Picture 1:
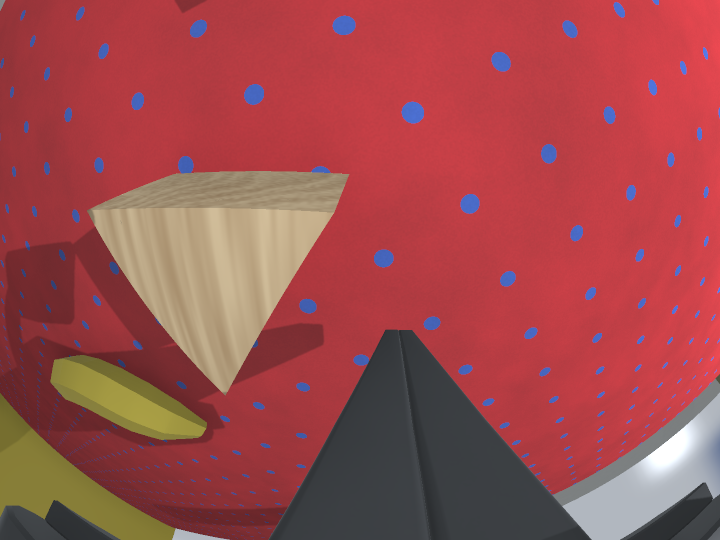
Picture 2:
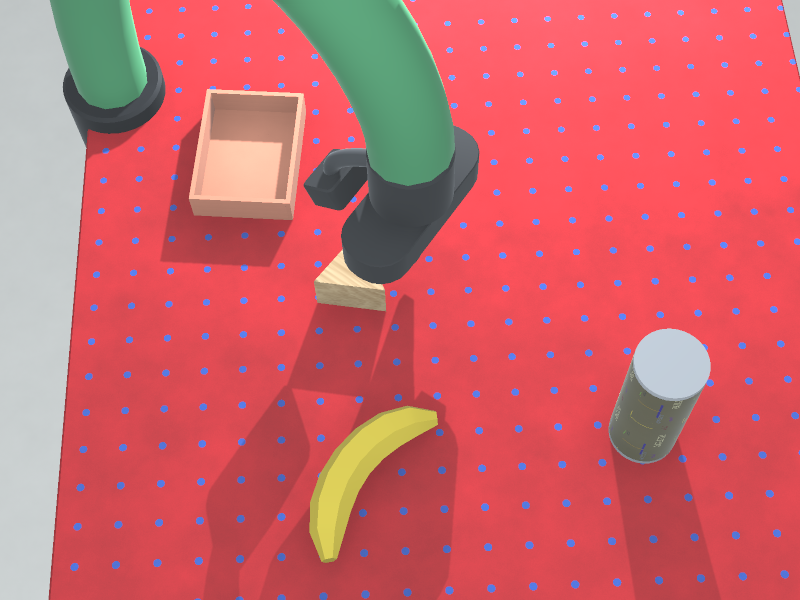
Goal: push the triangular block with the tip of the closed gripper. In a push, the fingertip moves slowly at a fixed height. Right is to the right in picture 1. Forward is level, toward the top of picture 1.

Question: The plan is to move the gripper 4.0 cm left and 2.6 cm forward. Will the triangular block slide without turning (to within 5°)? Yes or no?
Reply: Yes

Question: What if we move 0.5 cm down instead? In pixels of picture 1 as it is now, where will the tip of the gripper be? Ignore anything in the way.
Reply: (395, 329)

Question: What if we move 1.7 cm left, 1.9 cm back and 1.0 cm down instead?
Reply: (344, 362)

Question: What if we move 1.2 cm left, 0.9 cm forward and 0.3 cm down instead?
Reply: (357, 309)

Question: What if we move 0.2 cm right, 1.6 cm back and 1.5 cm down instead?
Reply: (395, 346)

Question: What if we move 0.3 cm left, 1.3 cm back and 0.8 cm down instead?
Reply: (384, 354)
